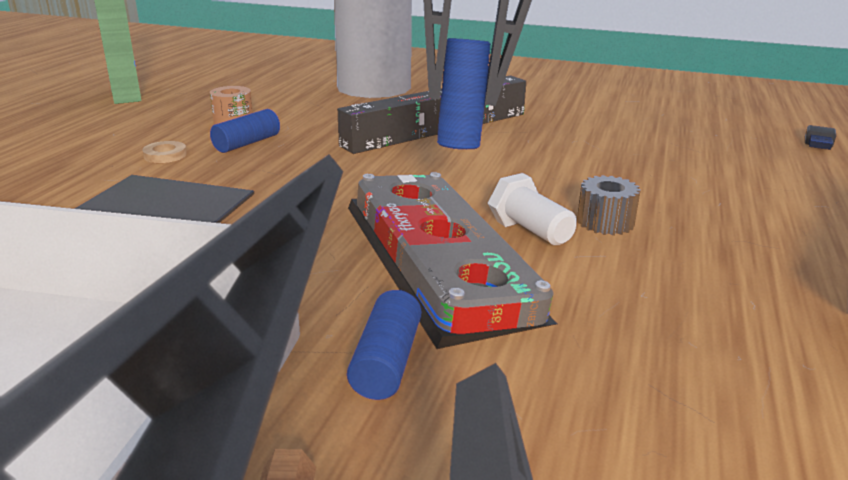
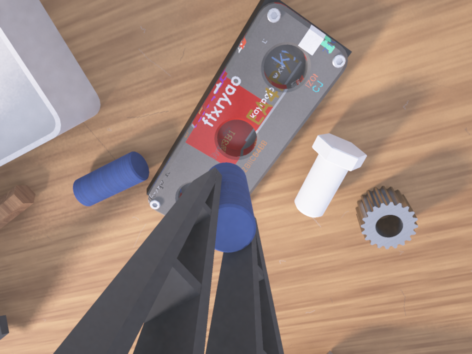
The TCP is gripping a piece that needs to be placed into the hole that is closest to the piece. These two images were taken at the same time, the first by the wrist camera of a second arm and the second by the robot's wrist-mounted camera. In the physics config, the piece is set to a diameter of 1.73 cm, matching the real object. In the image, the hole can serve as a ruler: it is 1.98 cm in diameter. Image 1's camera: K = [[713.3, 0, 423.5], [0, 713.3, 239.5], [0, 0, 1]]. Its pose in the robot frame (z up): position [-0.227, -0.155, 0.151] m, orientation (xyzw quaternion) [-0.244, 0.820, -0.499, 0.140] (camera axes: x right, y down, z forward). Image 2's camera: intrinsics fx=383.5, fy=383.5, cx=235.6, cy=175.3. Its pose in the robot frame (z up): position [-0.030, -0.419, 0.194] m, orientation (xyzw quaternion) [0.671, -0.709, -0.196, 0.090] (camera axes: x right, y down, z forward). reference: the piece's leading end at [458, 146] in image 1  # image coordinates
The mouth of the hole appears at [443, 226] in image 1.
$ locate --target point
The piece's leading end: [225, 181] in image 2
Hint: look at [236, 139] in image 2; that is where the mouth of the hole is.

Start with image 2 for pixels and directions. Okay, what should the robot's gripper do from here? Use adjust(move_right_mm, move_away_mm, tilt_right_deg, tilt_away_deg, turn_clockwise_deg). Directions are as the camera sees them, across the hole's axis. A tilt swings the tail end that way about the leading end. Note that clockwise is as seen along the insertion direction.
adjust(2.3, -4.0, -5, 7, 0)

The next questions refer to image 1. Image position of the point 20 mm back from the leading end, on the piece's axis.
[463, 95]

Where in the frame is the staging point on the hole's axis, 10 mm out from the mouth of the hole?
[446, 205]

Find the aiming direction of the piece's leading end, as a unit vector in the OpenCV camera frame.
[-0.08, 0.95, 0.29]

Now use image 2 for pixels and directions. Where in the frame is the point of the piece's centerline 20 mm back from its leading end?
[227, 201]

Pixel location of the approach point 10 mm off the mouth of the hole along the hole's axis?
[235, 147]

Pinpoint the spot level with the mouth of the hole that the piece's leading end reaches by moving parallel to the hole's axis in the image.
[231, 146]

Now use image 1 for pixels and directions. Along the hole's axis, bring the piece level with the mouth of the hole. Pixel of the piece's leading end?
[446, 231]
